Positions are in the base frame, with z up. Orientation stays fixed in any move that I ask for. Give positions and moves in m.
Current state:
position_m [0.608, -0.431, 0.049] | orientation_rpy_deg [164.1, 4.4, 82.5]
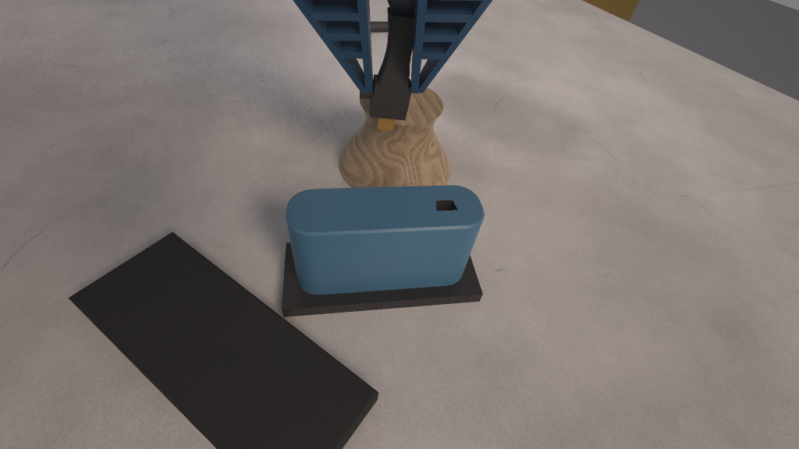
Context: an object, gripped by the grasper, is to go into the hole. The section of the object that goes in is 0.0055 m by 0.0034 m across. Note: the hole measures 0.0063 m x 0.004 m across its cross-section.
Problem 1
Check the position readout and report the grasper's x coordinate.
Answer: 0.608
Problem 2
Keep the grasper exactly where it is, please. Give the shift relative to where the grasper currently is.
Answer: [0.000, 0.000, 0.000]
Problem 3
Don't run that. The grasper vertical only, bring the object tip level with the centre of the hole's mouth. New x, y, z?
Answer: [0.608, -0.431, 0.049]
